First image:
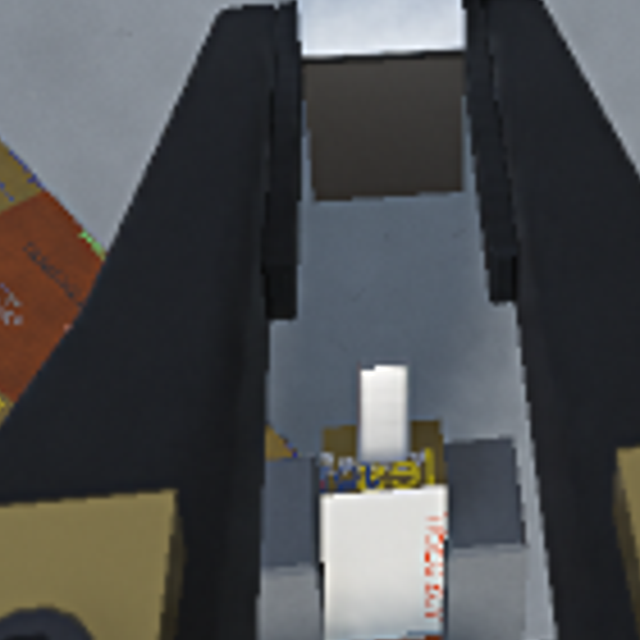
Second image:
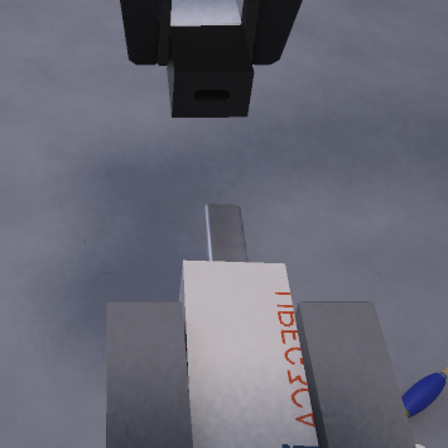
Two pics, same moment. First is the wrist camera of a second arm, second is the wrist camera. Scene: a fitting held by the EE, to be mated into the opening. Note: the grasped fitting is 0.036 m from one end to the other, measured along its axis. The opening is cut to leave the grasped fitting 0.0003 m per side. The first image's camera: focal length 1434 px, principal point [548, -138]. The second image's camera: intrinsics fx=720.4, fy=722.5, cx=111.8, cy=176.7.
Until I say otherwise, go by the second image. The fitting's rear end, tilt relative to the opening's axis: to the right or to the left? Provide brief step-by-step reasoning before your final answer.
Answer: Leading end at [221, 207]
30 mm back along its center line: [244, 418]
If it were straight, that would be at [255, 419]
The difference has a component of 10.9 px to the left
At about 10.11 px/mm, that's 10.9 / 10.11 = 1.1 mm
Its rear end leans asin(1.1 / 30) = 2° that way, so its leading end points to the right
So: left

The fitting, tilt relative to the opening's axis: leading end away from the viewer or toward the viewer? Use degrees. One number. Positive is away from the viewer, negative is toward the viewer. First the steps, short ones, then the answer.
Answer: If it were straight, the fitting would be seen about 45° from end-on
It's seen about 45° from end-on
Its rear end leans 45 - 45 = 0°
So: 0

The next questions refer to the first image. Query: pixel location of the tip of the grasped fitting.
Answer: [383, 362]

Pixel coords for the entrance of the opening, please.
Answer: [387, 161]

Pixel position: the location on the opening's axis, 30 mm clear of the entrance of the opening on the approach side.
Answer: [397, 408]

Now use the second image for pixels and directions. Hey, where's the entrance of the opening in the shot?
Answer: [211, 95]

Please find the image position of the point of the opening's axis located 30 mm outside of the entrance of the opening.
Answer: [236, 237]

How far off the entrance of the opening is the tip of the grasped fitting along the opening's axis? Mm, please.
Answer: 24.3 mm

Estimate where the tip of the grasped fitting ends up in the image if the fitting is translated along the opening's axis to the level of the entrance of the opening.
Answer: [204, 98]

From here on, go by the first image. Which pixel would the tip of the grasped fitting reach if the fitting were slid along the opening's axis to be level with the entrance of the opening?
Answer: [374, 158]

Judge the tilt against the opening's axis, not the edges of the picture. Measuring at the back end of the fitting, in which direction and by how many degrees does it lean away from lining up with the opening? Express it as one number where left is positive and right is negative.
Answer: +2°

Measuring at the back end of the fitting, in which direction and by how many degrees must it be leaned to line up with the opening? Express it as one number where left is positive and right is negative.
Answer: -2°
